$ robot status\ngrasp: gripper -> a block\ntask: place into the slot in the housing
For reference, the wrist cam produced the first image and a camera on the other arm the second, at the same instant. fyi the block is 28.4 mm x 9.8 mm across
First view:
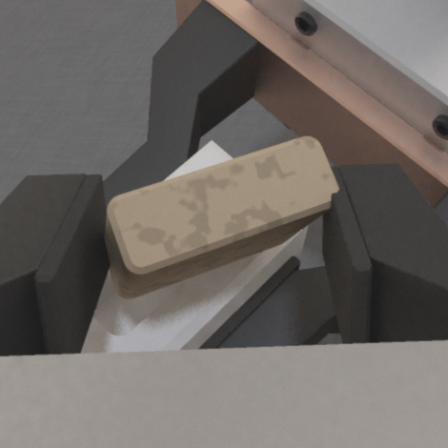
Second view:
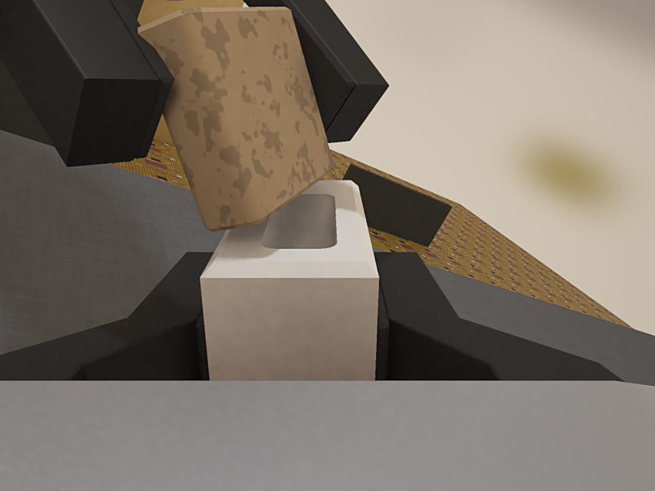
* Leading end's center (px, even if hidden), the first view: (197, 242)
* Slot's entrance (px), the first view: (165, 253)
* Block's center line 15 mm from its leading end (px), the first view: (213, 221)
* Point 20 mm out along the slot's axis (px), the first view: (156, 197)
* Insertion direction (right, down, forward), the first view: [-0.05, 0.49, 0.87]
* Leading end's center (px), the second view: (278, 197)
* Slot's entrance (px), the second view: (302, 216)
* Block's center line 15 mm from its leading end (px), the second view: (248, 103)
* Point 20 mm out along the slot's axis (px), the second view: (300, 93)
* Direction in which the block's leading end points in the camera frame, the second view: [0.27, 0.91, 0.30]
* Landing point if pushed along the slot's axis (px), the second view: (279, 224)
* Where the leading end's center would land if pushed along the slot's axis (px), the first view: (198, 253)
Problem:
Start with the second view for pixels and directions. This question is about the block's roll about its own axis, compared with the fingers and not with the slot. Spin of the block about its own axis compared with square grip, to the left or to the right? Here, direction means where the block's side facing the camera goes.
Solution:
Right
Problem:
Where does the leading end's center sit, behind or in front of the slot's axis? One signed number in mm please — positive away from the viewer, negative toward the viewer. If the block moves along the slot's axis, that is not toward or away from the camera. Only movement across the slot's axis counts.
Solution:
-3.5
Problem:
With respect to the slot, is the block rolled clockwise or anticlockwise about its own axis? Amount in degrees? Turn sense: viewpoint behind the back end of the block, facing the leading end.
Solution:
23° clockwise
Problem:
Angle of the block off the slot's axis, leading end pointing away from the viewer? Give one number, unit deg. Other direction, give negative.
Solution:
-3
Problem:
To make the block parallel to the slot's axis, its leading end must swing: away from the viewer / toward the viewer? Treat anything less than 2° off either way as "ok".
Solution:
Away
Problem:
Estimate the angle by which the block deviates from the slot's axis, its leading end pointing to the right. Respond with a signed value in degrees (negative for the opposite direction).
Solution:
16
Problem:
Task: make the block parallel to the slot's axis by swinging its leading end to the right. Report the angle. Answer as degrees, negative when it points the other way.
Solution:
-16
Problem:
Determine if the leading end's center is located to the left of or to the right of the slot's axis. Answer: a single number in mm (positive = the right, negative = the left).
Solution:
-3.9
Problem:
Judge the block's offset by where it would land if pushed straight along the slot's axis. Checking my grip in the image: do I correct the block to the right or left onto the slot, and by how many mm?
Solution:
Right, 3.9 mm
